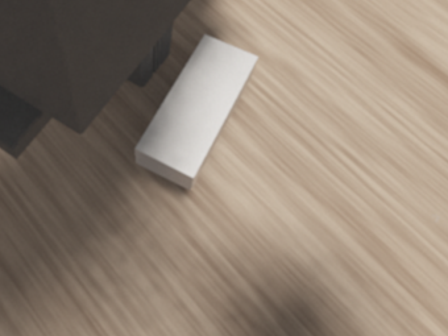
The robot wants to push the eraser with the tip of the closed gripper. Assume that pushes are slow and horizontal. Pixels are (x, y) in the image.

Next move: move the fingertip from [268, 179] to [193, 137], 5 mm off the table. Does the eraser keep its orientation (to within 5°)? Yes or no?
No
